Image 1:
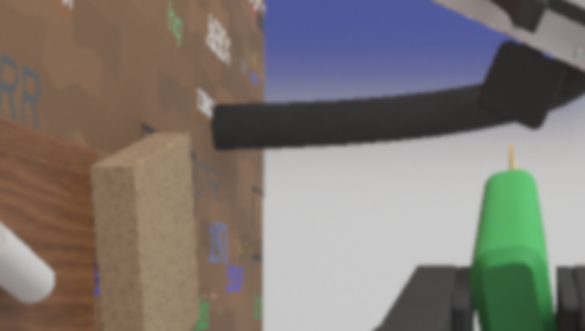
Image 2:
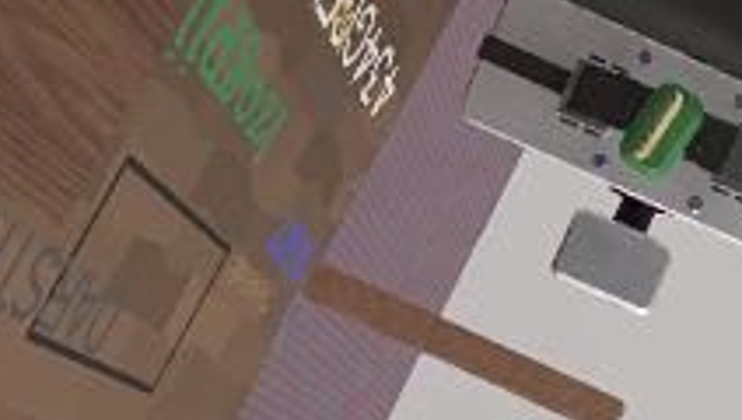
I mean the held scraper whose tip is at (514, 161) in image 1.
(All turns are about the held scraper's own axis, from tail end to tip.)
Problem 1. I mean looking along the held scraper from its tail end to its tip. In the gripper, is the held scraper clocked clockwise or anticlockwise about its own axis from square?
Anticlockwise

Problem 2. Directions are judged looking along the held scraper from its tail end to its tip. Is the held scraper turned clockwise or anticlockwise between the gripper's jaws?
Anticlockwise

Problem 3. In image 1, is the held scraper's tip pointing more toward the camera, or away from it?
Away

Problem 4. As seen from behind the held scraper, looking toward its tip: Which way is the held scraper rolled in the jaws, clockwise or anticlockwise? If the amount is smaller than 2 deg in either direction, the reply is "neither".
Anticlockwise
